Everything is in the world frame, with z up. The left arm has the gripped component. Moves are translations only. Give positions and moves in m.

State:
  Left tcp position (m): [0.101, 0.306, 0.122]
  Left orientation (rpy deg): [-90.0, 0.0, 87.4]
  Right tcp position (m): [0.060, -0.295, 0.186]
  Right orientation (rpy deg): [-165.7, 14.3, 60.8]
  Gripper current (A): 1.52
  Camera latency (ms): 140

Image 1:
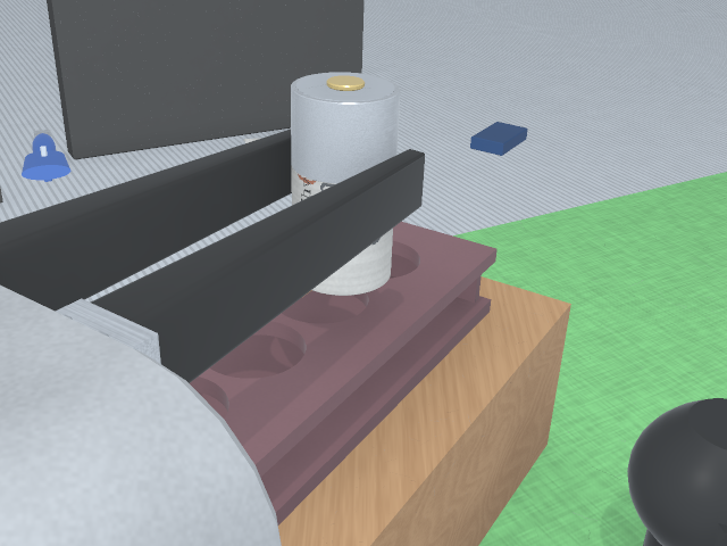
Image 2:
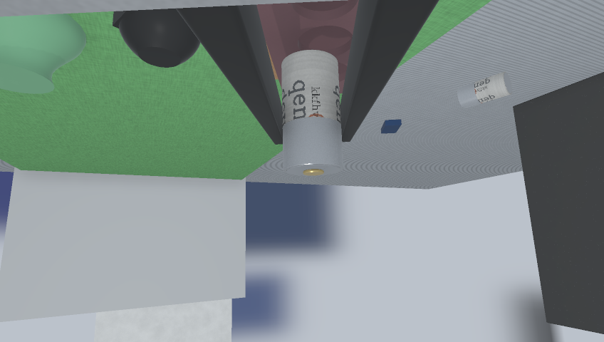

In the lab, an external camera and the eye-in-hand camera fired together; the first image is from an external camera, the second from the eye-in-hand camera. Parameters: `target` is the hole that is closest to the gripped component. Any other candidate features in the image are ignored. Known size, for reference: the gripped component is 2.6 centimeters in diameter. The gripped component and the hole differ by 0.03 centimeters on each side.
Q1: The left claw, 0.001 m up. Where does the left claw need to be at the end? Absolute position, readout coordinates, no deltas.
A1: [0.101, 0.306, 0.123]
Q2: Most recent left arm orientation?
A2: [-90.0, 0.0, 87.4]
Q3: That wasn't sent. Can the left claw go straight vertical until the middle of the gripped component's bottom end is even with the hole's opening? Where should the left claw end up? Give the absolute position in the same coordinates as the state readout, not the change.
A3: [0.101, 0.306, 0.111]
